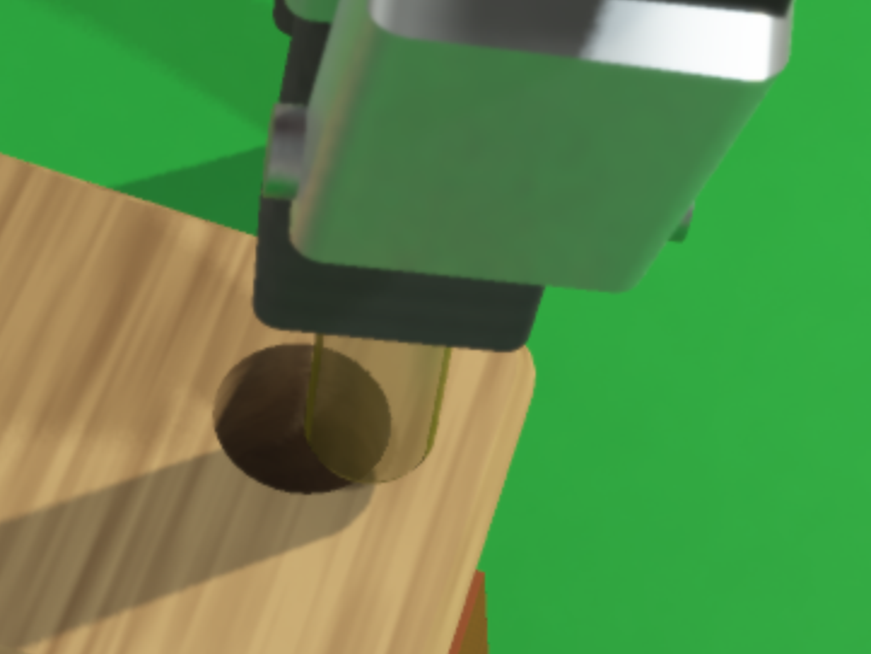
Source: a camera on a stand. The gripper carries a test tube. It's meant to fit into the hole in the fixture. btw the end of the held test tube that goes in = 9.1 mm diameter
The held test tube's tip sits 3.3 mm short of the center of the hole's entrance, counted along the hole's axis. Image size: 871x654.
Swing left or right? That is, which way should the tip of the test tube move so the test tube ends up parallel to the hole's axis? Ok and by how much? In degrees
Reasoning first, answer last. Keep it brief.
Tip at (369, 433)
10 mm back along its center line: (383, 348)
If it were straight, that would be at (390, 351)
The difference has a component of 8.3 px left
At about 15.04 px/mm, that's 8.3 / 15.04 = 0.6 mm
Its tail end leans asin(0.6 / 10) = 3° that way, so its tip points right
Final answer: 3 deg left
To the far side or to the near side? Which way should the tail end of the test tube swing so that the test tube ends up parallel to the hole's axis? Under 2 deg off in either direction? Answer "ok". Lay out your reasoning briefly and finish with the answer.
If it were straight, the test tube would be seen about 34° from end-on
It's seen about 35° from end-on
Its tail end leans 35 - 34 = 1° to the far side, so its tip points to the near side
Final answer: ok
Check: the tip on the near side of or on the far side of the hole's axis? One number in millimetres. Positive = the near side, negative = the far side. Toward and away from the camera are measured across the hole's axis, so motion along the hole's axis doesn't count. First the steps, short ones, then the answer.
Tip at (369, 433), hole at (302, 417)
Gap along the axis ≈ 3.3 mm
Pushed straight in, it lands at (362, 459)
Its miss has a component of 27.7 px to the near side
Scale that way ≈ 12.0 px/mm
Offset = 27.7 / 12.0 = 2.3 mm
Final answer: 2.3
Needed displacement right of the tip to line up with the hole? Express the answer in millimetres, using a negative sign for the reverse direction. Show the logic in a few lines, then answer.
Tip at (369, 433), hole at (302, 417)
Gap along the axis ≈ 3.3 mm
Pushed straight in, it lands at (362, 459)
Its miss has a component of 68.1 px right
Scale that way ≈ 14.32 px/mm
Offset = 68.1 / 14.32 = 4.8 mm
Final answer: -4.8
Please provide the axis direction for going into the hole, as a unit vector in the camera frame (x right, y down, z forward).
[-0.22, 0.65, 0.73]
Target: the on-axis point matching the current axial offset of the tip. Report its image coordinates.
(308, 390)
